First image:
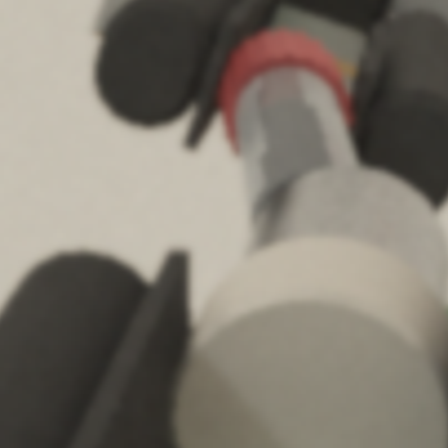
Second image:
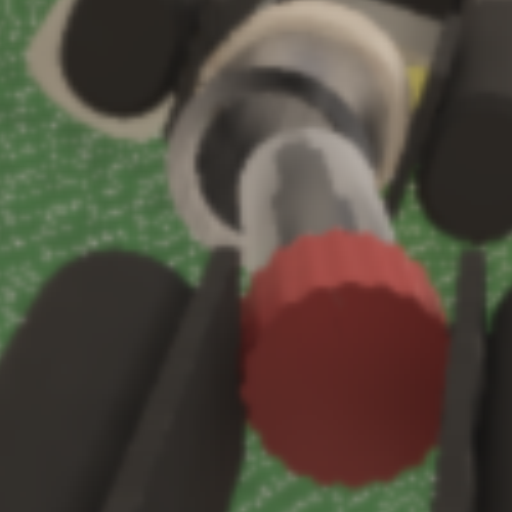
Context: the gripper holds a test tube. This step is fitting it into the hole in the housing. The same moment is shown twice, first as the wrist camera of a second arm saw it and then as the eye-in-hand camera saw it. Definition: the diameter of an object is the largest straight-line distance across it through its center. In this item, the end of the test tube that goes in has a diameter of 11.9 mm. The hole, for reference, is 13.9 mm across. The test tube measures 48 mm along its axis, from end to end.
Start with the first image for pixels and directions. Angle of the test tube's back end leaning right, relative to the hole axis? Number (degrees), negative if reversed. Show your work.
Leading end at (313,226)
30 mm back along its center line: (291,134)
If it were straight, that would be at (340,135)
The difference has a component of 47.9 px left
At about 9.01 px/mm, that's 47.9 / 9.01 = 5.3 mm
Its back end leans asin(5.3 / 30) = 10° that way, so its leading end points right
Final answer: -10
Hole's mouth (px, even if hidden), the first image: (349,265)
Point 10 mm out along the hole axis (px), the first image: (357,228)
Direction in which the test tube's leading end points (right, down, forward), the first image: [0.10, 0.24, -0.97]
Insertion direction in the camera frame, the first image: [-0.08, 0.23, -0.97]
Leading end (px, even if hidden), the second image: (305,191)
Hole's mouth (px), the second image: (269,169)
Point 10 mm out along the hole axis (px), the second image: (254,193)
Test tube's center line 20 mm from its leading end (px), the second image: (322,260)
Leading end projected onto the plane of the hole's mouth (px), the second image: (314,173)
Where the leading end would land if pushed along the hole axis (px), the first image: (305,253)
